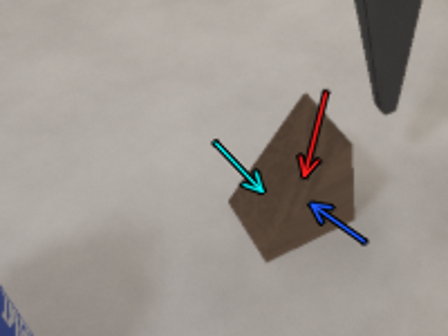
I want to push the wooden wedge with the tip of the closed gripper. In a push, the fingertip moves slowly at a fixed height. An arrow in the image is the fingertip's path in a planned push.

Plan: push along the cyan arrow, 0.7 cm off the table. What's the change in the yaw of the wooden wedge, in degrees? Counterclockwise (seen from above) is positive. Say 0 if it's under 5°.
11
